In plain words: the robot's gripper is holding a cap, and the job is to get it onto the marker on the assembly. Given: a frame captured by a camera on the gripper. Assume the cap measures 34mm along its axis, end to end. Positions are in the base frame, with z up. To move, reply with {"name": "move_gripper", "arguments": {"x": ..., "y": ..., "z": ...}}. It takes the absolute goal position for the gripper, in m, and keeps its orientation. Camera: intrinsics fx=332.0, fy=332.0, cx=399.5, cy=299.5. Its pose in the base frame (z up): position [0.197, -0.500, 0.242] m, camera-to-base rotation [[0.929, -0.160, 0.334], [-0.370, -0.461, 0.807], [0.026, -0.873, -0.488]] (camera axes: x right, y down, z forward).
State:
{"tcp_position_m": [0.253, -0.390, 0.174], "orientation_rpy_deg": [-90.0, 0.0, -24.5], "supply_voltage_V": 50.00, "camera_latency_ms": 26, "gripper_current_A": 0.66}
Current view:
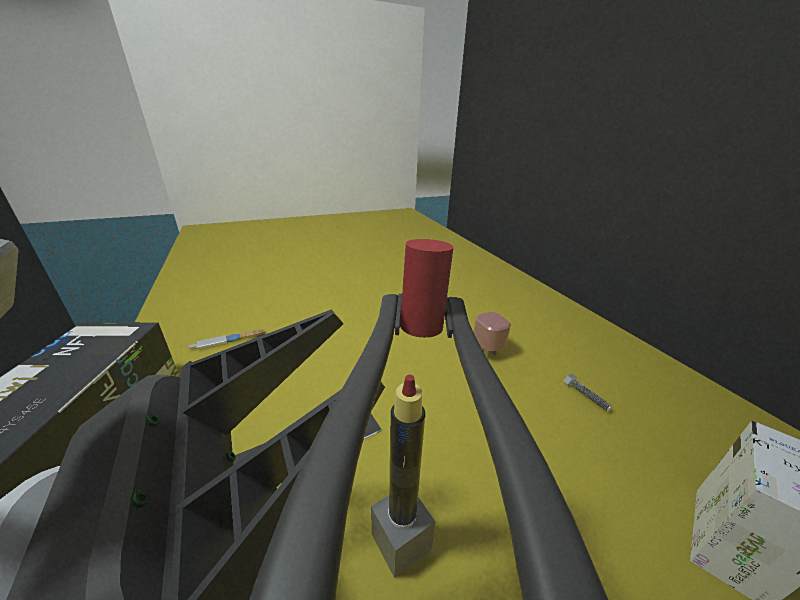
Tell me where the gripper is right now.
[0.253, -0.390, 0.174]
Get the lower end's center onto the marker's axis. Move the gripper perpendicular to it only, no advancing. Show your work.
Now at [0.253, -0.390, 0.174]
Move by [-0.004, 0.001, 0.000]
x: 0.253 - 0.004 = 0.249
y: -0.390 + 0.001 = -0.389
z: 0.174 + 0.000 = 0.174
Answer: {"name": "move_gripper", "arguments": {"x": 0.249, "y": -0.389, "z": 0.174}}
